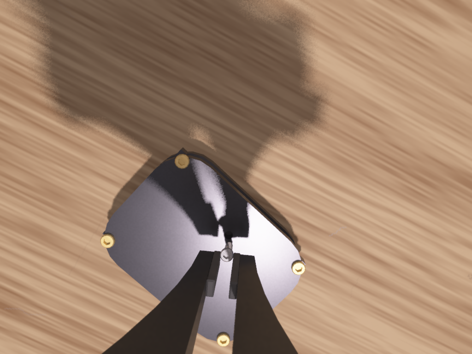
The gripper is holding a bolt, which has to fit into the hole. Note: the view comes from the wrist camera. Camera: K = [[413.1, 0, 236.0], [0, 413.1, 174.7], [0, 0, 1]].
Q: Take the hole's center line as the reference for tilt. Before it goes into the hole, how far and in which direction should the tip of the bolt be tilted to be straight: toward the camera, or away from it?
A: 10.2° toward the camera
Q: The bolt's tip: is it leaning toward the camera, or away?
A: away
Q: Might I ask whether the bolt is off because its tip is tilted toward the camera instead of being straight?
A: No
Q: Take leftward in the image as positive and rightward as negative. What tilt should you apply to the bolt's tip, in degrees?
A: 2.3°
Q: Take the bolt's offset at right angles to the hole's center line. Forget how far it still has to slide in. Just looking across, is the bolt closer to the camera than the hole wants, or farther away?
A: farther away
